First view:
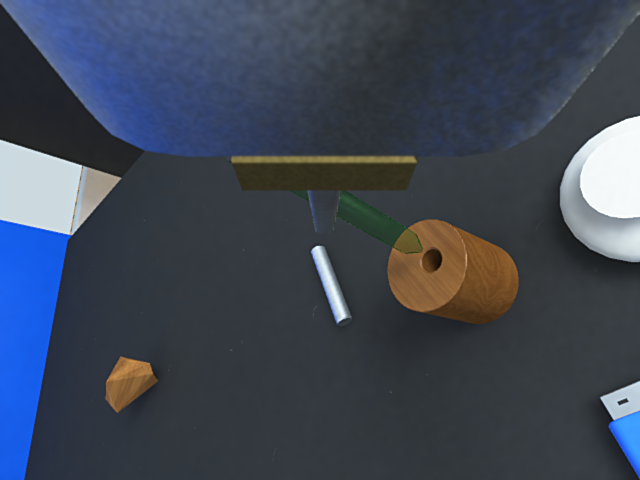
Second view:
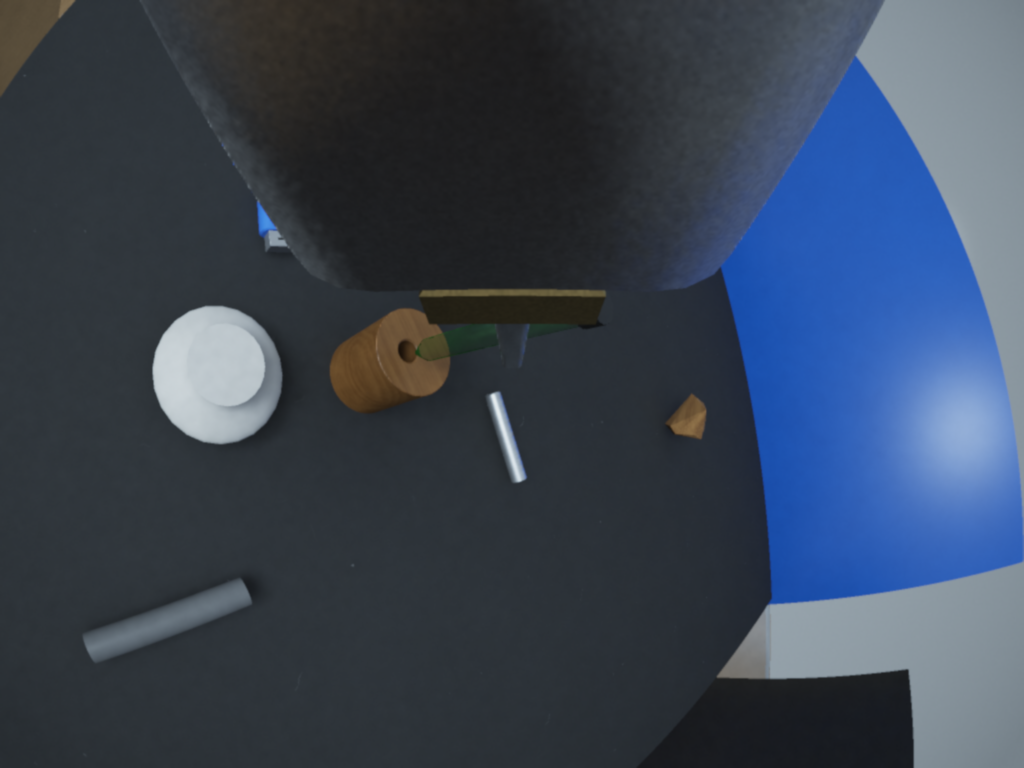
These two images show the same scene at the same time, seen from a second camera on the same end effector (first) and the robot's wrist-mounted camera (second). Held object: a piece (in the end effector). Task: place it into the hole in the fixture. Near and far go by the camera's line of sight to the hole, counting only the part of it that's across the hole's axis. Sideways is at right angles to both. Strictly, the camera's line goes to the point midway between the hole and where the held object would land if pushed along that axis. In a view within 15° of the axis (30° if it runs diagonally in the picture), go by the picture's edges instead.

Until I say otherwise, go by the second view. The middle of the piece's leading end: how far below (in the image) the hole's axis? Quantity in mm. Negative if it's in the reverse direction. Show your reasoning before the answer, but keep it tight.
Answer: Tip at (417, 352), hole at (408, 351)
Gap along the axis ≈ 6.6 mm
Pushed straight in, it lands at (407, 357)
Its miss has a component of 5.0 px toward the bottom of the picture
Scale that way ≈ 2.51 px/mm
Offset = 5.0 / 2.51 = 2.0 mm
So: 2.0

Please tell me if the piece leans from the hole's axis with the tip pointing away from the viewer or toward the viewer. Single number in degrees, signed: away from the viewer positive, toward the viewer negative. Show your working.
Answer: If it were straight, the piece would be seen about 40° from end-on
It's seen about 35° from end-on
Its tail end leans 40 - 35 = 5° toward the viewer, so its tip points away from the viewer
So: 5

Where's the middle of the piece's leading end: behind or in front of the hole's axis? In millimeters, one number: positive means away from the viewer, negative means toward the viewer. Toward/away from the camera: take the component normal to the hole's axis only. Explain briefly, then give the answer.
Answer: The second view: tip at (417, 352), hole at (408, 351)
The first view: tip at (420, 249), hole at (430, 260)
Let g be the gap along the axis, d the offset away from the second view's camera, and s the offset downward in the second view
s ≈ 2.0 mm
In the second view it looks 2.8 mm out along the axis: 0.63 g + 0.78 d - 0.01 s = 2.8
In the first view it looks -2.4 mm across the axis (down is positive): 0.91 d - 0.42 s = -2.4
Solving: g = 6.6 mm, d = -1.7 mm
So: -1.7

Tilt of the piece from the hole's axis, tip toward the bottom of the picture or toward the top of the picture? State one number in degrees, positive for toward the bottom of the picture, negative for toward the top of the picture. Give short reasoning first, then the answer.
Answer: Tip at (417, 352)
30 mm back along its center line: (466, 339)
If it were straight, that would be at (468, 329)
The difference has a component of 8.2 px toward the bottom of the picture
At about 2.95 px/mm, that's 8.2 / 2.95 = 2.8 mm
Its tail end leans asin(2.8 / 30) = 5° that way, so its tip points toward the top of the picture
So: -5
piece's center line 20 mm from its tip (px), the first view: (387, 230)
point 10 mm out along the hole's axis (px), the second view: (423, 344)
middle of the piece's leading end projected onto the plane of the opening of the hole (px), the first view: (430, 253)

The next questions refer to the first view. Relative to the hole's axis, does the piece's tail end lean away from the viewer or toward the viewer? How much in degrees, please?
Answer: away, 3°

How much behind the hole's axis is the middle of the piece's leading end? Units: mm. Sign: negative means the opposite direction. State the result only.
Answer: 1.1

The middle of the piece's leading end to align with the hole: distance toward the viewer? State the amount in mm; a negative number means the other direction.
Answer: 1.1
